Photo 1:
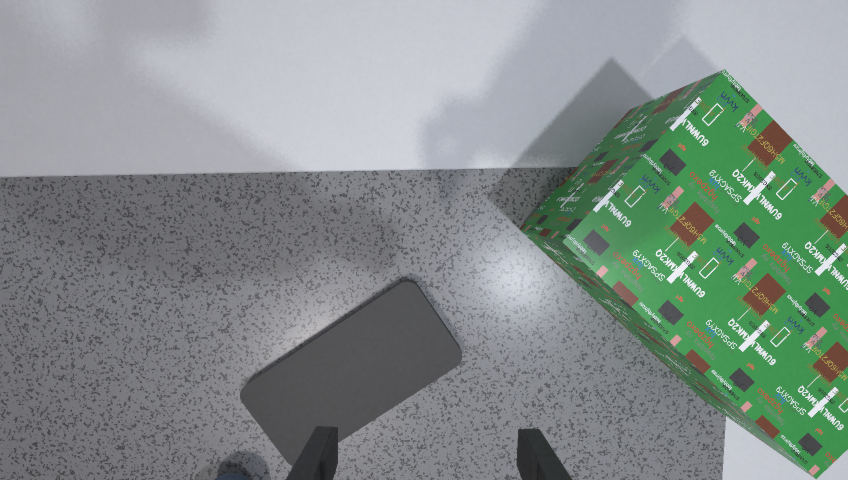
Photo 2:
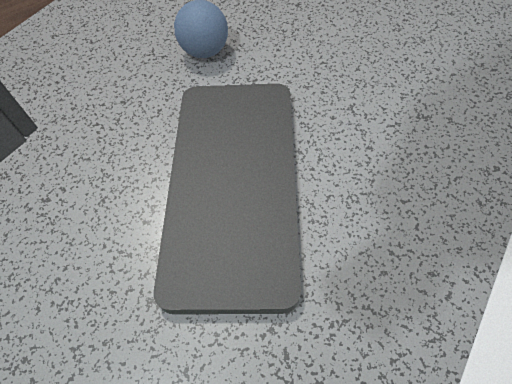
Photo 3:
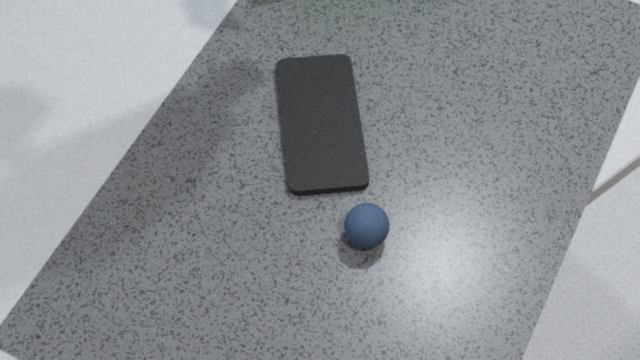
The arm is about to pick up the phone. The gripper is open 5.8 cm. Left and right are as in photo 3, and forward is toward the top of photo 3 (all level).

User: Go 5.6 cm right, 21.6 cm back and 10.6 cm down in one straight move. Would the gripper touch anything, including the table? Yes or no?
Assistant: No
